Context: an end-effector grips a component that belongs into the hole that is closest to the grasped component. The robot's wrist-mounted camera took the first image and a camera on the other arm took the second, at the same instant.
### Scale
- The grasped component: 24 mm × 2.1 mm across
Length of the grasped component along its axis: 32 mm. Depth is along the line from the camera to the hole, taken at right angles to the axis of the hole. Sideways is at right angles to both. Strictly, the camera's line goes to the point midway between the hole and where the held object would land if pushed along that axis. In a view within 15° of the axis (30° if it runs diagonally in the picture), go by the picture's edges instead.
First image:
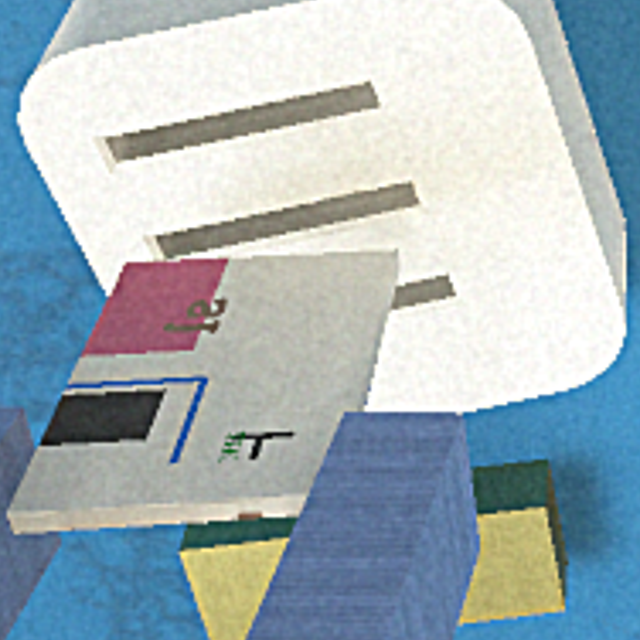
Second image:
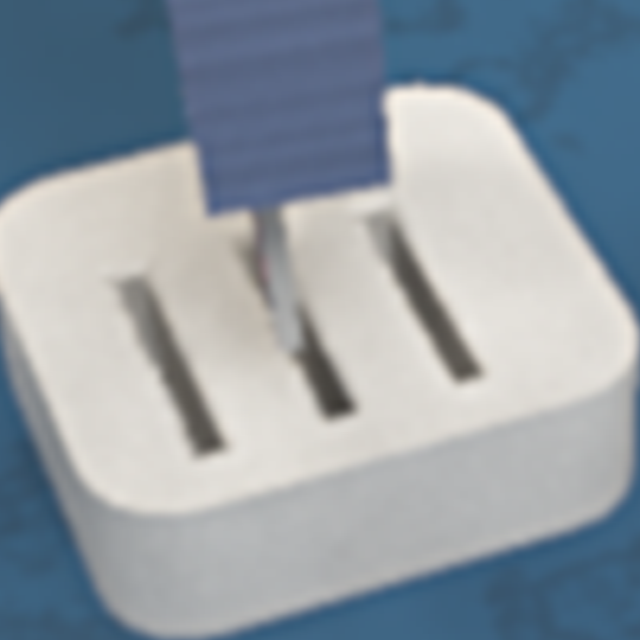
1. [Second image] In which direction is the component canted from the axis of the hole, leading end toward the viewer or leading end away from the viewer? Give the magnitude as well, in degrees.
Away, 2°
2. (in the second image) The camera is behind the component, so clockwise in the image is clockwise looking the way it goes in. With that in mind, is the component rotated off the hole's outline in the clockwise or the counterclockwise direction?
It's rotated off in the clockwise direction.
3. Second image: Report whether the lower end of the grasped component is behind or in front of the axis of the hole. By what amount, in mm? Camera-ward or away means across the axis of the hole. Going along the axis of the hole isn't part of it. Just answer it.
In front, 0.5 mm
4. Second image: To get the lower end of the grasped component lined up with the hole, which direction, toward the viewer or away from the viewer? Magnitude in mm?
Away, 0.5 mm
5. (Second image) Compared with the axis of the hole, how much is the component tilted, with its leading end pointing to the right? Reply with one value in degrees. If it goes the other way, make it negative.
2
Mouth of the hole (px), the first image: (287, 224)
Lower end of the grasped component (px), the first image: (264, 263)
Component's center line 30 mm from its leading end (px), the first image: (181, 496)
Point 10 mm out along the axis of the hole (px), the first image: (268, 291)
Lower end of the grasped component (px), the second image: (271, 257)
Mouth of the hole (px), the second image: (295, 322)
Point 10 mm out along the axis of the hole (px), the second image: (287, 233)
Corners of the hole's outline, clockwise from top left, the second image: (235, 241), (266, 233), (359, 407), (326, 416)
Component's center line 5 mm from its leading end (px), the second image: (264, 212)
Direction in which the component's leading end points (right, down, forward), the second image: [0.06, 0.62, 0.78]
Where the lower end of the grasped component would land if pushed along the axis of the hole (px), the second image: (278, 327)
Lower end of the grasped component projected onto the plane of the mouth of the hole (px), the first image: (280, 211)
